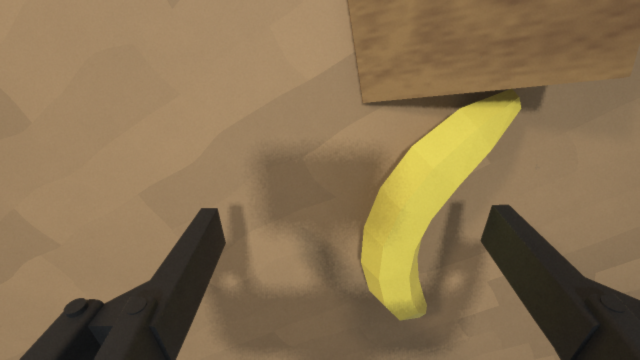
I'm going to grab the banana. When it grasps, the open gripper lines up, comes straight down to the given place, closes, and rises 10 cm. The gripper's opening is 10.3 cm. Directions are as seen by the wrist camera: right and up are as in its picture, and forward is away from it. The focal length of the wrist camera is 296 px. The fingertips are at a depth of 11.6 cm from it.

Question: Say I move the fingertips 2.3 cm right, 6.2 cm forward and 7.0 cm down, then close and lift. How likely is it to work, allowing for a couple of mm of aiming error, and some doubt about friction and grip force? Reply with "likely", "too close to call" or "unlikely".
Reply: unlikely

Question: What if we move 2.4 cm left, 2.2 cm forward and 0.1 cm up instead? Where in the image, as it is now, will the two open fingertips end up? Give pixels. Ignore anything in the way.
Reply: (186, 217) and (408, 215)

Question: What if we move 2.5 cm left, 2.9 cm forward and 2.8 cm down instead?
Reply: (191, 274) and (401, 272)

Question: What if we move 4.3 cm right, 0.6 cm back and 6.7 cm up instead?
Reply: (330, 49) and (611, 43)
